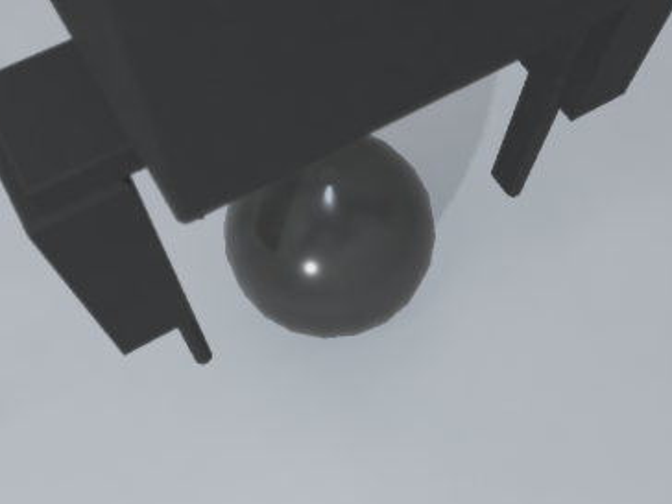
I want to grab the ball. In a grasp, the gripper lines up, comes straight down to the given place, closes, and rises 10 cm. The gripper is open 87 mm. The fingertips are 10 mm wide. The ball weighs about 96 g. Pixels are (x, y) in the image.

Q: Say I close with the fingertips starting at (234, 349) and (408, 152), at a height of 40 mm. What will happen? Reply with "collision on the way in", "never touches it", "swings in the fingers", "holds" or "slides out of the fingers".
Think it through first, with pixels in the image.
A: Way in: clear.
The fingers overlap it by 27 mm from their tips.
Width at the pads: 65 mm
Once gripped, the pads press on it about 15° from head-on.
Weight: about 96 g
Center of mass: (329, 233), 4 mm horizontally from the middle of where it's gripped
The pads can hold that.
Answer: holds
